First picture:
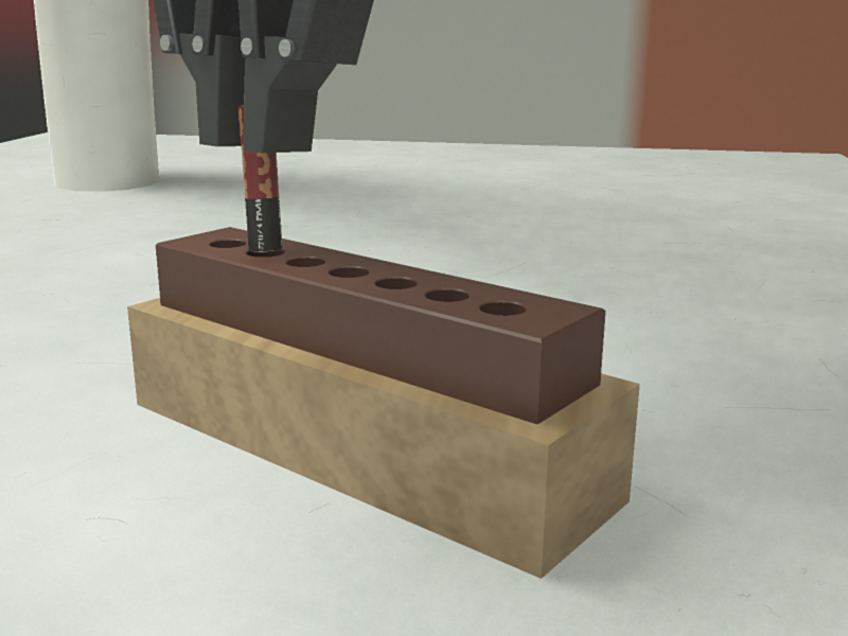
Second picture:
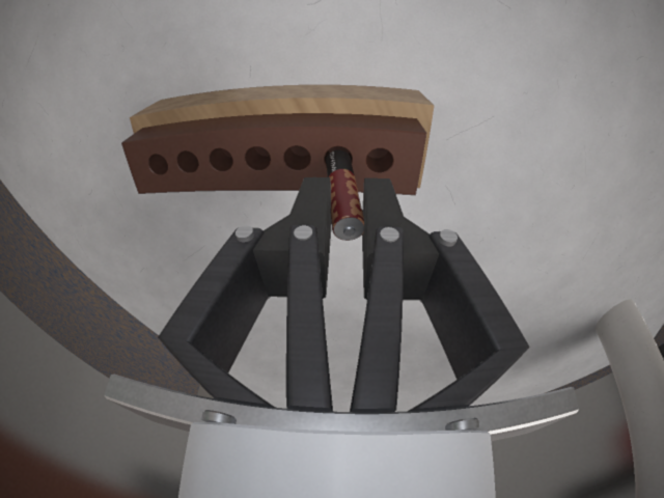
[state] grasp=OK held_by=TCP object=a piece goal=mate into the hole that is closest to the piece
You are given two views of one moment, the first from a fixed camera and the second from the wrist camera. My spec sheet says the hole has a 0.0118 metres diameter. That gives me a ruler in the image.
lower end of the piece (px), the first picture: (265, 249)
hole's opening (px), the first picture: (265, 252)
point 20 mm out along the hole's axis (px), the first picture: (262, 188)
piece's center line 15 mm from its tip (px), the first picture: (262, 201)
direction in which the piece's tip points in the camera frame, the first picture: [0.03, 0.98, 0.20]
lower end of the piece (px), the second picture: (338, 160)
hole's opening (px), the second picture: (338, 159)
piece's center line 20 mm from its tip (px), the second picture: (342, 186)
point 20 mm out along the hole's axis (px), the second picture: (336, 181)
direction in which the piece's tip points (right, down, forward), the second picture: [-0.06, -0.72, 0.69]
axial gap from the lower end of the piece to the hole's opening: 0.8 mm
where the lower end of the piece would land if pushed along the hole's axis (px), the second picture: (338, 159)
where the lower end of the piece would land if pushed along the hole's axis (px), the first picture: (265, 252)
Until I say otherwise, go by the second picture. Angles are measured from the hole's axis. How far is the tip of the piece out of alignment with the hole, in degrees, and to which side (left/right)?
6 degrees, left
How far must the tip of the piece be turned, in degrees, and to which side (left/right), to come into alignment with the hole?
6 degrees, right
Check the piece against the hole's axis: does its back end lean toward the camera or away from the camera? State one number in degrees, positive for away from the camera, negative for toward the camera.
4
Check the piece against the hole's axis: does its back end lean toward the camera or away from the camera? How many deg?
away, 4°
